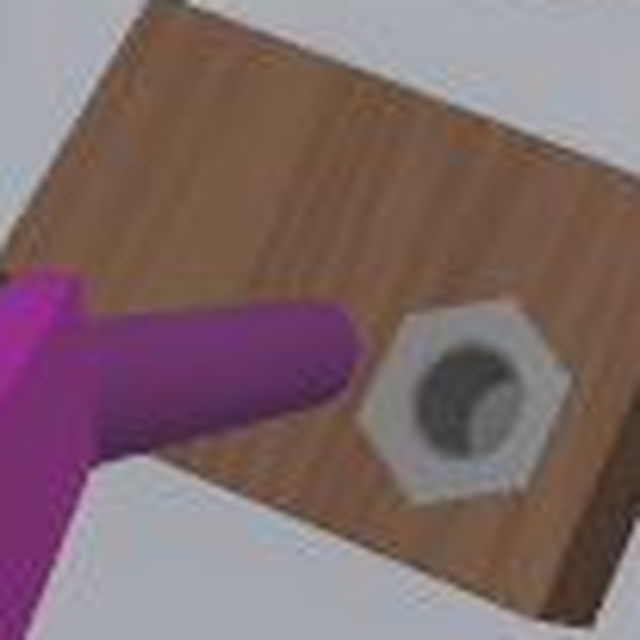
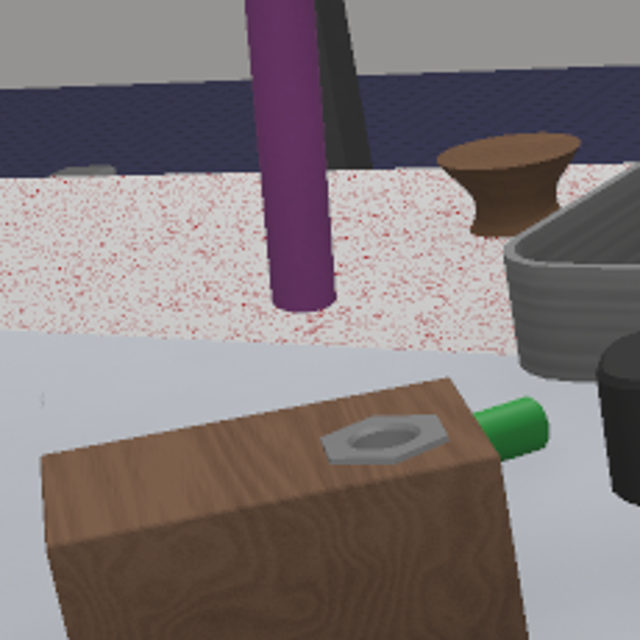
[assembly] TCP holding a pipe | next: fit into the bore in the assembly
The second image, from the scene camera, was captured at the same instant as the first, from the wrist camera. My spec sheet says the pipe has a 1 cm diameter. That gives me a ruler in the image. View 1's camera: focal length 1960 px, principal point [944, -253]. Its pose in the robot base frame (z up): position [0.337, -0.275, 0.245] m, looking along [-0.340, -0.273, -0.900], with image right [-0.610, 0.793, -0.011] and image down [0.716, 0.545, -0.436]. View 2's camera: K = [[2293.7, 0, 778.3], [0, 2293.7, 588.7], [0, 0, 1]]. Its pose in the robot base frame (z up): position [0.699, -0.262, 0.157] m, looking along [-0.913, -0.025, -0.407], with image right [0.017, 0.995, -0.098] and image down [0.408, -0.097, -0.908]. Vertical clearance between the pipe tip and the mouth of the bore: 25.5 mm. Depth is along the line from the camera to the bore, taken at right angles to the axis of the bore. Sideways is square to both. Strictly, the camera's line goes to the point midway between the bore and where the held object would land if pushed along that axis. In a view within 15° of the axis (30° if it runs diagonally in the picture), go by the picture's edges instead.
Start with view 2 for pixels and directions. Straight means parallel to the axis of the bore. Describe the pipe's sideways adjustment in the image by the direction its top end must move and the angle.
Left, 5.5°

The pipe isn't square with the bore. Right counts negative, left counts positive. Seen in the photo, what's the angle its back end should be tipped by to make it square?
5.5°

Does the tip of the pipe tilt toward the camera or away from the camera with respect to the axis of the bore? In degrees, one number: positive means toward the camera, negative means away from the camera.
-10.3

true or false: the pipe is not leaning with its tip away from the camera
false

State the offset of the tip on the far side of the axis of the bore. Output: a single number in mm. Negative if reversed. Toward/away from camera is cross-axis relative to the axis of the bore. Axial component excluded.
-3

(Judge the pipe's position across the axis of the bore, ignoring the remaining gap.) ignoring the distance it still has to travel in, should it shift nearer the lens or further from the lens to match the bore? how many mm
further from the lens, 3 mm
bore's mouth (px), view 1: [464, 399]
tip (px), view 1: [304, 353]
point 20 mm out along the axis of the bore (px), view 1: [415, 371]
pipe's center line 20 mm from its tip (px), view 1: [227, 367]
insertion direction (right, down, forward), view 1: [0.01, 0.44, 0.90]
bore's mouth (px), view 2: [383, 436]
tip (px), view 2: [304, 298]
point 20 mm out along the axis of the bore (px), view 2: [362, 318]
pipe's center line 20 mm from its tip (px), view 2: [294, 179]
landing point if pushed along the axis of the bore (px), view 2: [333, 451]
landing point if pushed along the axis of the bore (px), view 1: [379, 391]
